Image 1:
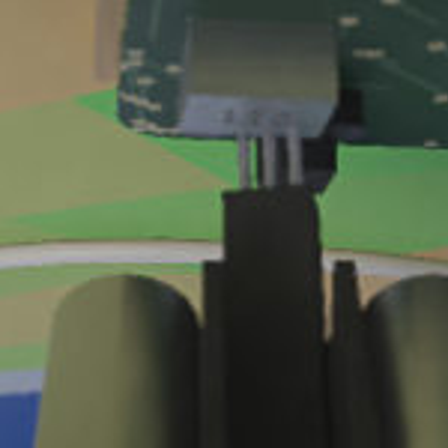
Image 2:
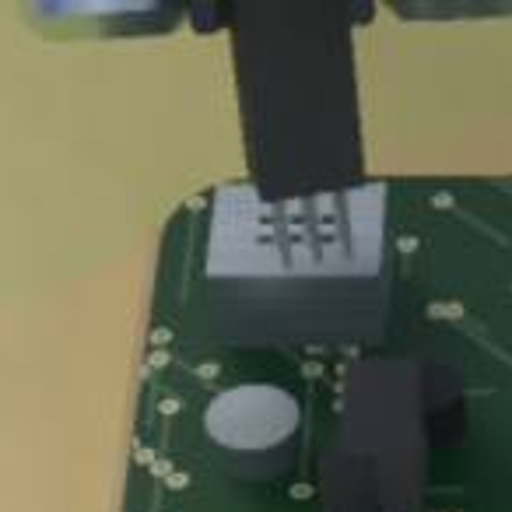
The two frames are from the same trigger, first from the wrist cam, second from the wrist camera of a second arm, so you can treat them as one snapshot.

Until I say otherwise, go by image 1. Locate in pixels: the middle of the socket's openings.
[256, 117]

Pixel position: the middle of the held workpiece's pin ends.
[269, 134]

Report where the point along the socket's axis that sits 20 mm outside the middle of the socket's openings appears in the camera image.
[258, 340]

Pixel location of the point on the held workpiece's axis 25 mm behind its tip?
[278, 405]

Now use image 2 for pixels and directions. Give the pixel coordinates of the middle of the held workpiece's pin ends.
[314, 252]

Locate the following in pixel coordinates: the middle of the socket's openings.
[296, 228]

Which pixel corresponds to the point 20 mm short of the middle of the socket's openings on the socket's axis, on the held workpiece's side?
[268, 19]

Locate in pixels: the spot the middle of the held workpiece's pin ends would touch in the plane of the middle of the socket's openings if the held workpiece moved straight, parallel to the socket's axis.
[315, 257]

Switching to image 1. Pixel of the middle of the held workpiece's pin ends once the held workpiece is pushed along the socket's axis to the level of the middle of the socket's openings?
[269, 129]

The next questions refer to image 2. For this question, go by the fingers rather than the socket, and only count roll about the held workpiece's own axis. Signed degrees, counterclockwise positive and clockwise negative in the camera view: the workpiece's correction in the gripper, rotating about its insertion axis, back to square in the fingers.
-12°

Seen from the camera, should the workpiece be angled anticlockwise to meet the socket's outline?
No

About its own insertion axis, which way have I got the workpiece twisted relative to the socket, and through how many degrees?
Counterclockwise, through 17 degrees.

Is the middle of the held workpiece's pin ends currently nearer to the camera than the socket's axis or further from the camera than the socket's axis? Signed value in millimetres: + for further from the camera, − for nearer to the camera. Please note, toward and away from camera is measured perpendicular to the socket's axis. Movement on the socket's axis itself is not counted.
-4

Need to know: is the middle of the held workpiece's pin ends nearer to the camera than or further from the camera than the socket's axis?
nearer

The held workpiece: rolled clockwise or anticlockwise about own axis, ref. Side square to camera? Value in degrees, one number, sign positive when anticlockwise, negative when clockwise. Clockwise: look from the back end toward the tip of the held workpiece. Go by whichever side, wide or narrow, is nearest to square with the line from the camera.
9

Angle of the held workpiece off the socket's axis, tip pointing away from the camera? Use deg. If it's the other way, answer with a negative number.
-9

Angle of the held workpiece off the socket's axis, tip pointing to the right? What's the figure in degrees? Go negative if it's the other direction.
-1

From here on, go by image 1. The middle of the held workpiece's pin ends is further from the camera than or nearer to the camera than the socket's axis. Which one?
further

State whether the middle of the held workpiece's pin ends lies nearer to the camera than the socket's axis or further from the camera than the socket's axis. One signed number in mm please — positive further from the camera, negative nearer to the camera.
4
